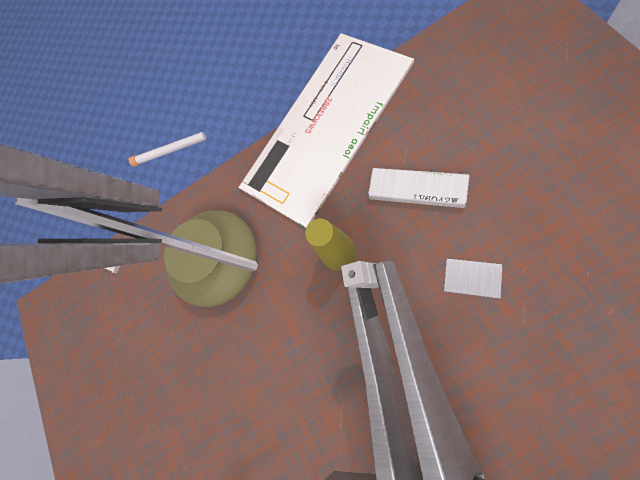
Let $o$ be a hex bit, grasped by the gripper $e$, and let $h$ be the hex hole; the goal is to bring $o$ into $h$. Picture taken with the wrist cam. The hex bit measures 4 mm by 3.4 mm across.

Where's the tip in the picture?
[254, 266]
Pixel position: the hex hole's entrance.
[351, 274]
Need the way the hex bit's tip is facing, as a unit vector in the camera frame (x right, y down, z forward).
[0.61, 0.28, 0.74]
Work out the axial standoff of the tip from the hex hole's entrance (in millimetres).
60.0 mm
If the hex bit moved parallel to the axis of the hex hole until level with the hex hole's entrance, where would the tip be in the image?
[344, 274]
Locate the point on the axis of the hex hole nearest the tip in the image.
[262, 265]
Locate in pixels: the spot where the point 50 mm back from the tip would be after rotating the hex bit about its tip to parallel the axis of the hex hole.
[115, 253]
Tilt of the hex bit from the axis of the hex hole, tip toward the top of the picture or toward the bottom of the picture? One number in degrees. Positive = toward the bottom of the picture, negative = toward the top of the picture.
9
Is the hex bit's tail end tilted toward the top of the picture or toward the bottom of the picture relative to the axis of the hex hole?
up
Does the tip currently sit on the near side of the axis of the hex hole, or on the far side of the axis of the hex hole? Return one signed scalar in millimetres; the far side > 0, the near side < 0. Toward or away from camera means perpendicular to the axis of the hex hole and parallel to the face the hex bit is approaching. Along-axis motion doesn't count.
4.4
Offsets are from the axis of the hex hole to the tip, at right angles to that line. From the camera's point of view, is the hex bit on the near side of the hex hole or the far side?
The far side.
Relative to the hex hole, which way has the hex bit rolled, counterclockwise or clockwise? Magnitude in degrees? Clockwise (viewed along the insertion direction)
Hard to tell from this view: somewhere between 2° clockwise and 34° counterclockwise. A closer look or another angle would help.
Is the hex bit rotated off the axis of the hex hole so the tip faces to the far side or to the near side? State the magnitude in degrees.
near side, 1°
